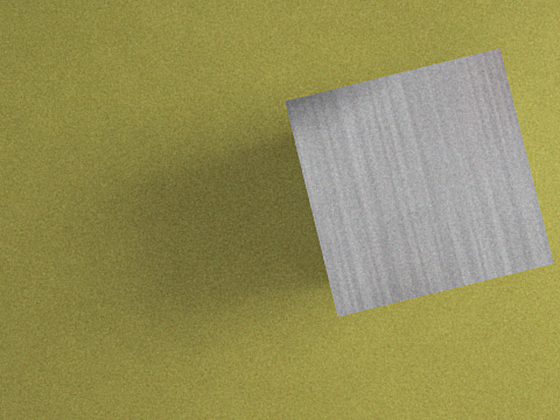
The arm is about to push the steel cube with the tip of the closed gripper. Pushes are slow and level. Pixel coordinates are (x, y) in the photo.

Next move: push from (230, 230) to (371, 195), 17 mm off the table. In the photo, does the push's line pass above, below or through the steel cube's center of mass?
Through it

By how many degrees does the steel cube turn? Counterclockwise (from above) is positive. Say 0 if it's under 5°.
0
